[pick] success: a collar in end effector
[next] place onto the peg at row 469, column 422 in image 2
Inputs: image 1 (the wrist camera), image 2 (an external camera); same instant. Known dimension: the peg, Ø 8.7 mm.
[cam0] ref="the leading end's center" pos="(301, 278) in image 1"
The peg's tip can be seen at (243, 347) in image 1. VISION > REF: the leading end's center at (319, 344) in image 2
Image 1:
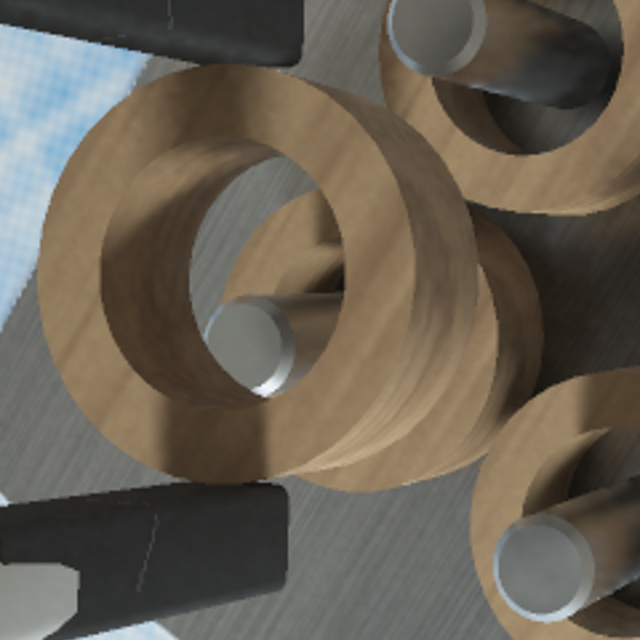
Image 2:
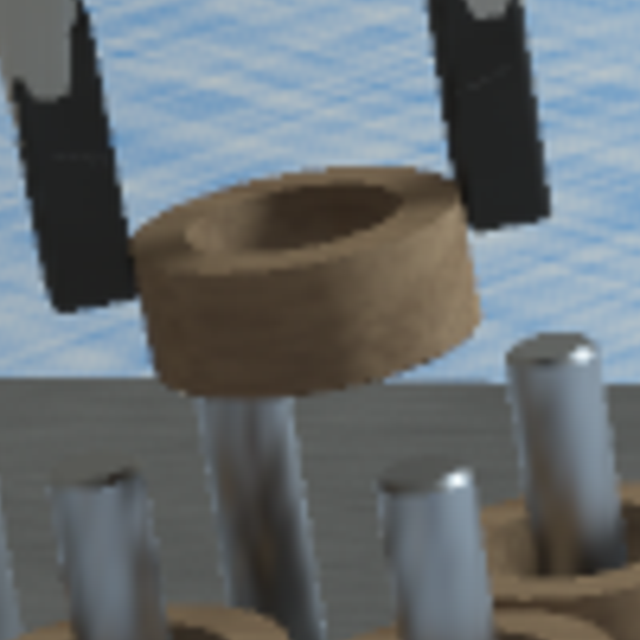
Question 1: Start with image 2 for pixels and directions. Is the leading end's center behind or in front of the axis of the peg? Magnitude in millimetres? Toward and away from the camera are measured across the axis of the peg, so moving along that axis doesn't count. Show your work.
Image 2: leading end at (319, 344), peg at (422, 469)
Image 1: leading end at (301, 278), peg at (243, 347)
Let g be the gap along the axis, d the offset away from image 2's camera, and s the offset to the right in image 2
s ≈ -7.3 mm
In image 2 it looks 12.3 mm out along the axis: 0.94 g + 0.34 d = 12.3
In image 1 it looks -4.6 mm out along the axis: 0.52 g - 0.83 d + 0.19 s = -4.6
Solving: g = 9.5 mm, d = 9.8 mm
Answer: 9.8 mm behind
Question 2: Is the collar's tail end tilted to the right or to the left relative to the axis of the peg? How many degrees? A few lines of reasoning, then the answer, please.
Leading end at (319, 344)
10 mm back along its center line: (298, 238)
If it were straight, that would be at (302, 238)
The difference has a component of 4.4 px to the left
At about 11.45 px/mm, that's 4.4 / 11.45 = 0.4 mm
Its tail end leans asin(0.4 / 10) = 2° that way, so its leading end points to the right
Answer: 2° left
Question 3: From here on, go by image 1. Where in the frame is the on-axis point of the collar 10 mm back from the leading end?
(233, 274)
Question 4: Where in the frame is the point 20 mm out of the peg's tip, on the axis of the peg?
(95, 359)
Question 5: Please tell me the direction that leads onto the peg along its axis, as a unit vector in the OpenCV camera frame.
[0.28, -0.03, 0.96]
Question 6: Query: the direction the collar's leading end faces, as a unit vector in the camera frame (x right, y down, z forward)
[0.25, 0.00, 0.97]
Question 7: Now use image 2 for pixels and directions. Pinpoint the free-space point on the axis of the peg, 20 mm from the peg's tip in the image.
(390, 256)
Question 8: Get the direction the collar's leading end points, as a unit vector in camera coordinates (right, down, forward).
[0.12, 0.92, 0.38]
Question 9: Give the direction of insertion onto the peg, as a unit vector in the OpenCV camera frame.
[0.07, 0.92, 0.39]
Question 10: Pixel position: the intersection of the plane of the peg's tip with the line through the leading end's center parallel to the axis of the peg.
(334, 444)
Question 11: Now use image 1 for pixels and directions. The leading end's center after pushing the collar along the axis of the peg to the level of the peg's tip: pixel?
(360, 277)
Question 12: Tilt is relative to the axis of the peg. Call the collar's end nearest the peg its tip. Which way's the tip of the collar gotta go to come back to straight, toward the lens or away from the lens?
Toward
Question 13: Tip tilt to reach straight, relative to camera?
2° toward the camera.
